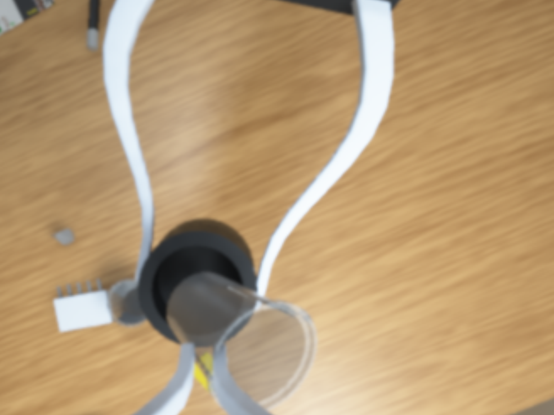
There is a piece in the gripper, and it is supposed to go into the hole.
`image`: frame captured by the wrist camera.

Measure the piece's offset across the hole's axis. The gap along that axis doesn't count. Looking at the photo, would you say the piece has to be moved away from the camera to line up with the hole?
No
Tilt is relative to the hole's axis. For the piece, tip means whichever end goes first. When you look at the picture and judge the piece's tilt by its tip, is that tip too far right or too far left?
The tip is too far left.
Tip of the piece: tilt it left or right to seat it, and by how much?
Right by 30.0°
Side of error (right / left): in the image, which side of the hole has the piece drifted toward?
Right
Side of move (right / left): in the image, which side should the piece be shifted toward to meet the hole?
Left
